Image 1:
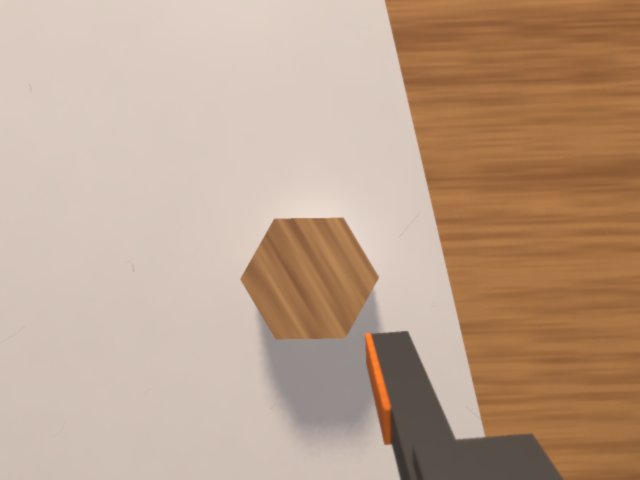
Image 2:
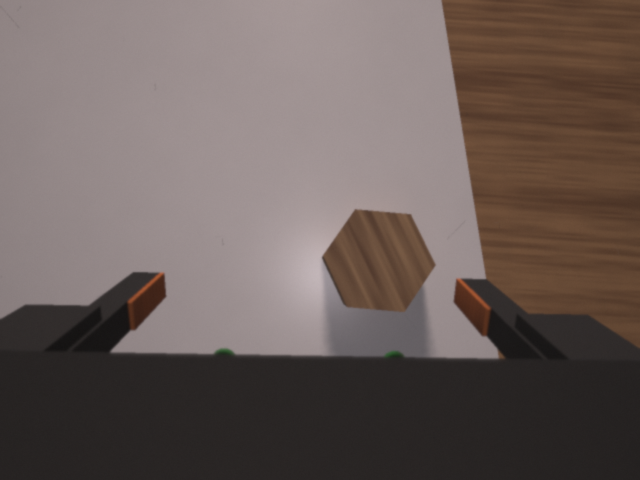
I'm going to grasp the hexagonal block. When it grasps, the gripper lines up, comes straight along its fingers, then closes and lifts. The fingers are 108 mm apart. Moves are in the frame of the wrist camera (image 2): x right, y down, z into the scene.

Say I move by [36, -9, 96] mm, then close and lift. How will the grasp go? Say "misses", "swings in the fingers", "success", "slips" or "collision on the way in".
success
